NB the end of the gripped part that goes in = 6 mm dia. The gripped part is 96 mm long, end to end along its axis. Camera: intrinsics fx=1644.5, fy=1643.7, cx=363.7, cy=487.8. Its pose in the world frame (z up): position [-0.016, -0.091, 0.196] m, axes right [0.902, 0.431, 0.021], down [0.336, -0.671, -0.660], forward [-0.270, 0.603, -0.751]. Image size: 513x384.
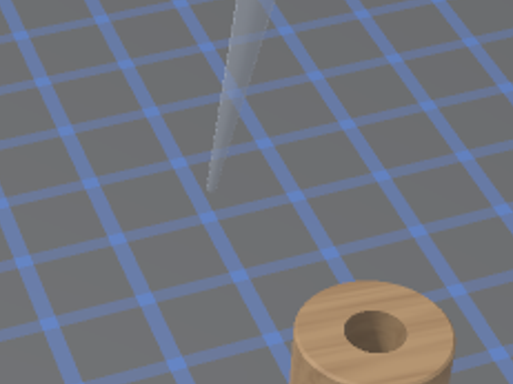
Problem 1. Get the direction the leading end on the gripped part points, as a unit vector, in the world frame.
[-0.16, -0.23, -0.96]
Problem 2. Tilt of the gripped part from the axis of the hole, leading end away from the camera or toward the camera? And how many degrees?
Toward, 7°
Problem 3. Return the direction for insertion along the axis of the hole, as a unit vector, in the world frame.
[-0.05, -0.05, -1.00]
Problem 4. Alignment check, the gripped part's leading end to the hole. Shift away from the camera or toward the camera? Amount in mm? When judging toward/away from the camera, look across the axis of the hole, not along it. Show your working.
Leading end at (210, 189), hole at (375, 331)
Gap along the axis ≈ 1.4 mm
Pushed straight in, it lands at (210, 198)
Its miss has a component of 119.1 px away from the camera
Scale that way ≈ 4.86 px/mm
Offset = 119.1 / 4.86 = 24.5 mm
=> Toward, 24.5 mm
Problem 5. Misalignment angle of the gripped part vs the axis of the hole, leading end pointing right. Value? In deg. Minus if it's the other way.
-10
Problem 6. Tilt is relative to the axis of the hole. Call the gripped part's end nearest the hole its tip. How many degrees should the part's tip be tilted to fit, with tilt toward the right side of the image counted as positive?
10°
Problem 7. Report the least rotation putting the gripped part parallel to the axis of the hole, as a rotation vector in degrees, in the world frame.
[10, -6, 0]
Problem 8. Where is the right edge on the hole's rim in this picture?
(407, 334)
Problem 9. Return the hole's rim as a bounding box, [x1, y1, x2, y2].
[343, 310, 407, 353]
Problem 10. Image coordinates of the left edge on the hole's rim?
(343, 329)
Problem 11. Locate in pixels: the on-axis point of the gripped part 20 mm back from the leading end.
(241, 57)
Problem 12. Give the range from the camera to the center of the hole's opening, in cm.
21.0 cm
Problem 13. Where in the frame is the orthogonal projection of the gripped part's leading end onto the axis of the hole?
(376, 323)
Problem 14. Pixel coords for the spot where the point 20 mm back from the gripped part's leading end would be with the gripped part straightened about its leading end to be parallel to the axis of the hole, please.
(214, 62)
